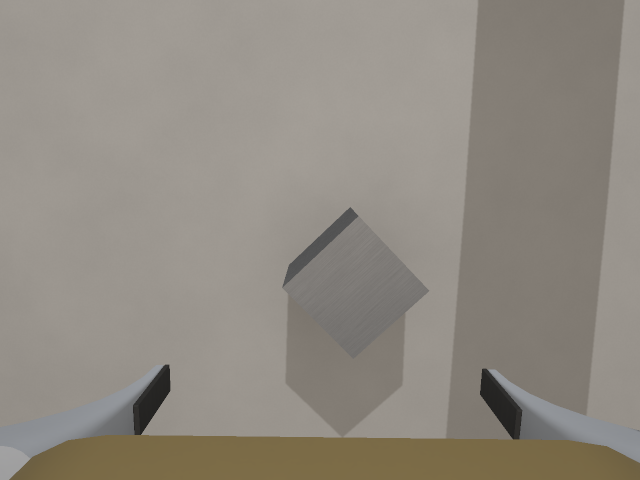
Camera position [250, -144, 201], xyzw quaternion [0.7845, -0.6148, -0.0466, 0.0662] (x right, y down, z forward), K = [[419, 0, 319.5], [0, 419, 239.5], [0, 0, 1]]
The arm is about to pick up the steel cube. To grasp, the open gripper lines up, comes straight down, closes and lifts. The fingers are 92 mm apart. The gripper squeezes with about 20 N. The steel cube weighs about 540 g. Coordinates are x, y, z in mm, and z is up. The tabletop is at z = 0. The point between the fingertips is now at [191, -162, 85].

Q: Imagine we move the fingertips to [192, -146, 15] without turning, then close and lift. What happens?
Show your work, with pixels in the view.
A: Open fingertips: [189, 293] and [389, 296]
Their height above the table: 15 mm
Way in: a finger hits the steel cube at [404, 305].
Answer: A finger hits the steel cube on the way in.

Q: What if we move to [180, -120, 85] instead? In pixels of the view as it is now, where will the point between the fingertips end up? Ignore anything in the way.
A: [178, 383]
